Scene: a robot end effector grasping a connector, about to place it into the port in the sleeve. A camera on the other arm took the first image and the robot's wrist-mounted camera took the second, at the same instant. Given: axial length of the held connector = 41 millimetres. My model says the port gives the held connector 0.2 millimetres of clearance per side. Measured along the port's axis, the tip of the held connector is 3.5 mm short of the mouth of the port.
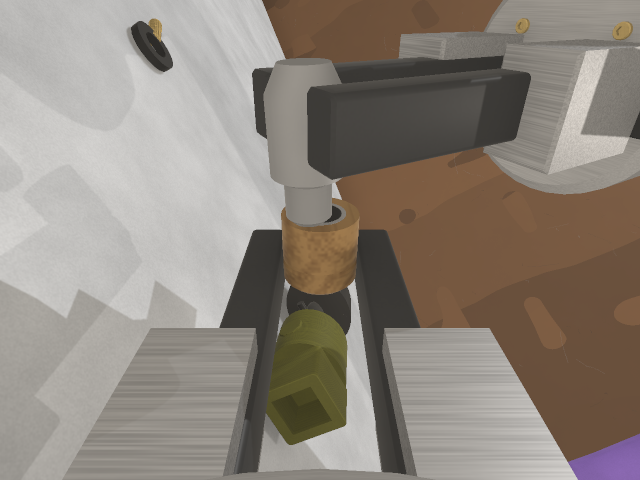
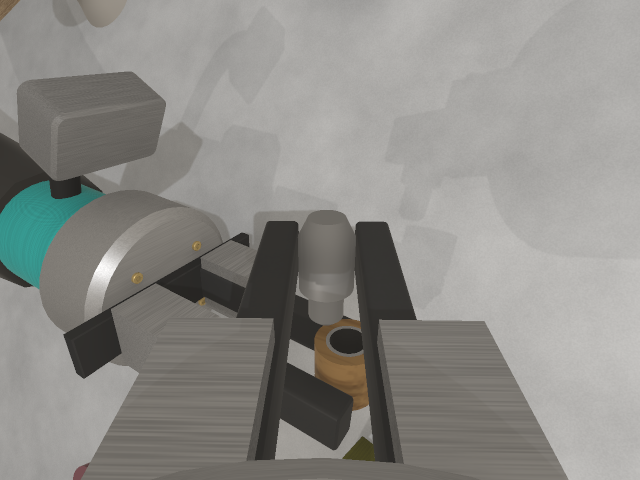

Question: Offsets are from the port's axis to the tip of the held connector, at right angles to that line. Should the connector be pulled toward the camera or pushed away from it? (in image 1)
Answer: pushed
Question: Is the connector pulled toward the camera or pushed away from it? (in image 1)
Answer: pulled
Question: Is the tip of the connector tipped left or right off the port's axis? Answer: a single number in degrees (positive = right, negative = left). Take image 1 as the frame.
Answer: 1
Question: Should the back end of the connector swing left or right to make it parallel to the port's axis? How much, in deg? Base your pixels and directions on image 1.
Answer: right, 1°
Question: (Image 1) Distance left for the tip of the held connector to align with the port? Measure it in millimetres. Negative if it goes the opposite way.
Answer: -3.2
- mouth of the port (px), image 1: [320, 213]
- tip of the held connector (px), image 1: [309, 219]
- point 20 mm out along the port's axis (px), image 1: [320, 150]
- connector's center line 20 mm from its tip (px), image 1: [306, 150]
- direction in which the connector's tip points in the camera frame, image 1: [0.02, 0.86, 0.52]
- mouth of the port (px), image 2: [348, 340]
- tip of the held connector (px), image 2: [325, 317]
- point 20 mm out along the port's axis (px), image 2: [350, 295]
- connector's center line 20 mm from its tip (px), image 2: [326, 272]
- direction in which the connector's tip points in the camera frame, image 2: [0.00, 0.90, 0.44]
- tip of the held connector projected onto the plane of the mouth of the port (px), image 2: [325, 325]
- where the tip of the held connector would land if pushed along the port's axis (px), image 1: [309, 230]
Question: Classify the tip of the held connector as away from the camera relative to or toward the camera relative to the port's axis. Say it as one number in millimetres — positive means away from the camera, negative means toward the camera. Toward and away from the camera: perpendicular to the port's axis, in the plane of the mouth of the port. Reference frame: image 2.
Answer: 8.0
